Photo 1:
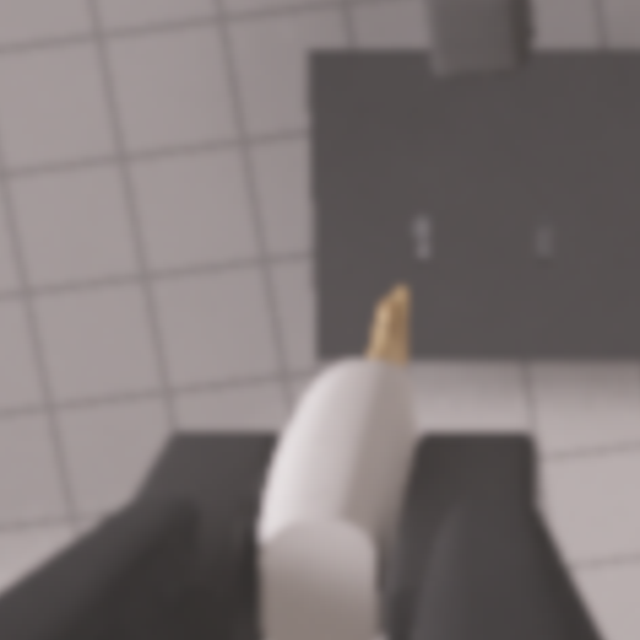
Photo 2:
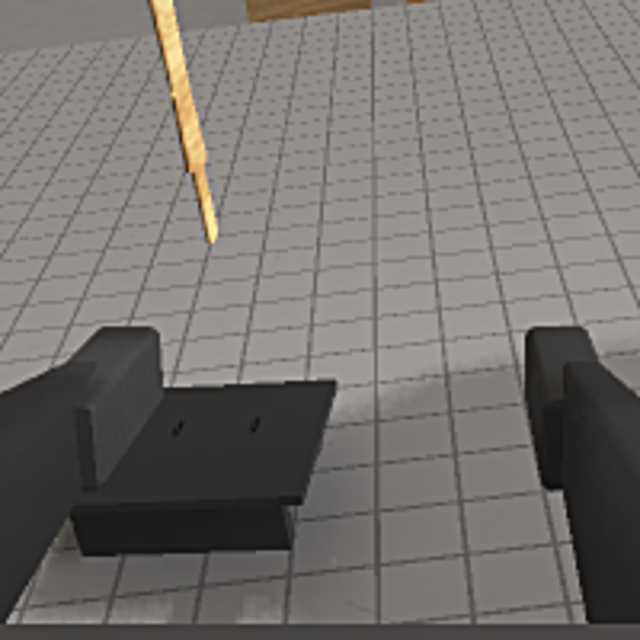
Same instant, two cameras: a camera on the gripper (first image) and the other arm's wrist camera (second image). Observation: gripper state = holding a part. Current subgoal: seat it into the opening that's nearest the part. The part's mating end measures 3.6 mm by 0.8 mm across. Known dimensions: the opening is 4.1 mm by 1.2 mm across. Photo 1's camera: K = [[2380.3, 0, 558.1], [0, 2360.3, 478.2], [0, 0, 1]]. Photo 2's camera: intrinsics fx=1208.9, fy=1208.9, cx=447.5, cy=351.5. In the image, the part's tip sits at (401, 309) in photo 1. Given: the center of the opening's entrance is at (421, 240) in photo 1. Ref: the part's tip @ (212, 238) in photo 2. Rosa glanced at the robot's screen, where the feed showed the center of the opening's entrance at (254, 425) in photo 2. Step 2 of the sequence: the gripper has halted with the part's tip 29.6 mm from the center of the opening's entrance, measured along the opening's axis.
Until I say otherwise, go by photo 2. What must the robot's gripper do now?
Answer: It's lined up and straight, so guide it straight in.
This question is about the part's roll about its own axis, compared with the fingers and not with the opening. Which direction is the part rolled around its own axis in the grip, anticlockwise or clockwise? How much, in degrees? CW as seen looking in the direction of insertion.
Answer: Hard to tell from this view: probably between 4° clockwise and 29° anticlockwise. A closer look or another angle would help.
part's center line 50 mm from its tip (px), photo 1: (349, 489)
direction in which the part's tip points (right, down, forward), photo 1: [0.00, -0.29, 0.96]
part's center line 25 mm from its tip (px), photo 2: (171, 51)
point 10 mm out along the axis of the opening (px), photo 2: (240, 365)
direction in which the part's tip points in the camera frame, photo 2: [0.11, 0.86, 0.49]
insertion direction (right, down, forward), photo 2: [0.11, 0.86, 0.49]
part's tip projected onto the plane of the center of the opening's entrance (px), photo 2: (254, 425)
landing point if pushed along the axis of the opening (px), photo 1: (421, 240)
